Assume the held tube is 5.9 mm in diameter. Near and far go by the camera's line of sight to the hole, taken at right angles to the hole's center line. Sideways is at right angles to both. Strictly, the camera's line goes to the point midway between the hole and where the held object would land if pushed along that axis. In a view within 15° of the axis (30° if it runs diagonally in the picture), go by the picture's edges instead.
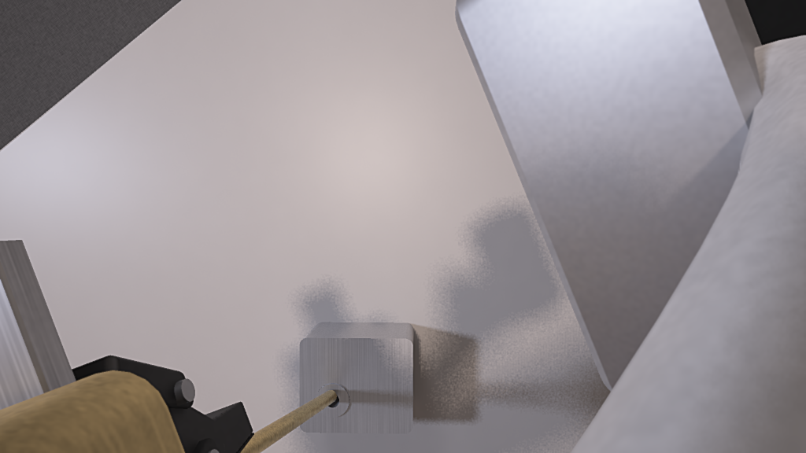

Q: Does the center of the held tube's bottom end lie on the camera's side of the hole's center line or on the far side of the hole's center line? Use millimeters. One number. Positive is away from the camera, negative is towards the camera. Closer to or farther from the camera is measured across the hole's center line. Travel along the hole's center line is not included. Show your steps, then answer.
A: Tip at [330, 396], hole at [332, 400]
Gap along the axis ≈ 1.9 mm
Pushed straight in, it lands at [331, 395]
Its miss has a component of 4.7 px towards the camera
Scale that way ≈ 2.1 px/mm
Offset = 4.7 / 2.1 = 2.2 mm
So: -2.2

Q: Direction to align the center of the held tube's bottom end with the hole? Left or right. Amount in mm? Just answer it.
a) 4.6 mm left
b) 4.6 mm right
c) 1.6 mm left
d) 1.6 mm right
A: d

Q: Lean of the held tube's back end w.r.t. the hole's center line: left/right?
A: Left

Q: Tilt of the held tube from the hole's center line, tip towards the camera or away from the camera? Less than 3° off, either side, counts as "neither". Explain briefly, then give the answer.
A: Tip at [330, 396]
50 mm back along its center line: [293, 419]
If it were straight, that would be at [305, 448]
The difference has a component of 18.9 px towards the camera
At about 2.73 px/mm, that's 18.9 / 2.73 = 6.9 mm
Its back end leans asin(6.9 / 50) = 8° that way, so its tip points away from the camera
So: Away

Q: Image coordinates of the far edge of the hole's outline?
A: [329, 406]

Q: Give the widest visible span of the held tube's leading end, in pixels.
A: 13

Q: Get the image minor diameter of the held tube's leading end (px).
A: 12

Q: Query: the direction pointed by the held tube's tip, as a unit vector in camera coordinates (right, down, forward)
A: [0.12, 0.18, 0.98]
